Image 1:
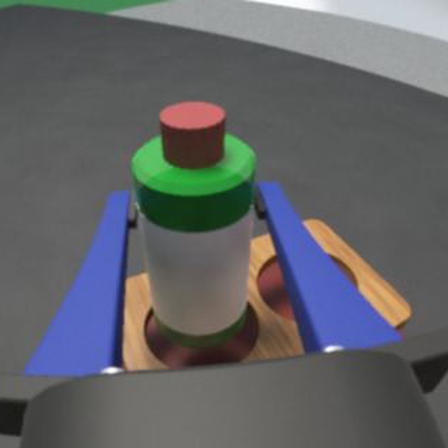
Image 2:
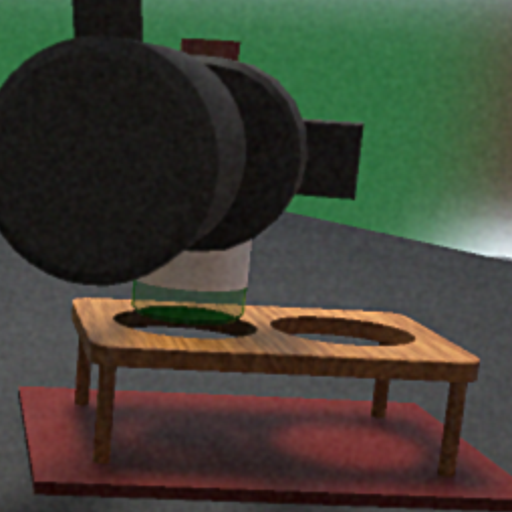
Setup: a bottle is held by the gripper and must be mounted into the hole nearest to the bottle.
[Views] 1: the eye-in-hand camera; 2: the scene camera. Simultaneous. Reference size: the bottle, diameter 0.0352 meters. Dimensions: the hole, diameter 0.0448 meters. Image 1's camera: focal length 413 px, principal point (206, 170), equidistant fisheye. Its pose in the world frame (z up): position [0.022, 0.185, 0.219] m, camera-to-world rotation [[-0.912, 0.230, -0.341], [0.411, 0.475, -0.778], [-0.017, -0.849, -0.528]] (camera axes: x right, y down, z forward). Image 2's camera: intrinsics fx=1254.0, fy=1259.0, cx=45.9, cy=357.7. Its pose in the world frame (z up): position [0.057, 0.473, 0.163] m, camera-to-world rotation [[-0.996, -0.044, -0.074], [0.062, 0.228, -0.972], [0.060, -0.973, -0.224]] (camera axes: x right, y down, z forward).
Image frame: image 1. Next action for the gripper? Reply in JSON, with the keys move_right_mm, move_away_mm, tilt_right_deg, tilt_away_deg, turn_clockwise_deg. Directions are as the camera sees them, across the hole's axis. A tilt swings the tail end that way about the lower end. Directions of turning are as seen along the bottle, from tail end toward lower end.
{"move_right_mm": 0.3, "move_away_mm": -4.1, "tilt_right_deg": 0, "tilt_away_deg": 0, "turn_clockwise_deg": 0}
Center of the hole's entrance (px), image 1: (201, 325)
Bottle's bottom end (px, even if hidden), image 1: (200, 314)
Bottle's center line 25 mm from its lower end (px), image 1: (198, 269)
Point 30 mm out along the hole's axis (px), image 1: (199, 272)
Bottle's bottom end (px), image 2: (186, 314)
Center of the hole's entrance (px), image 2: (184, 323)
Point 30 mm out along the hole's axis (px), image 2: (193, 226)
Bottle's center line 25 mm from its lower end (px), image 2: (193, 235)
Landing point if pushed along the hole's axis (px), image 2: (186, 320)
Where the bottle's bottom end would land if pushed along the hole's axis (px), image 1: (200, 317)
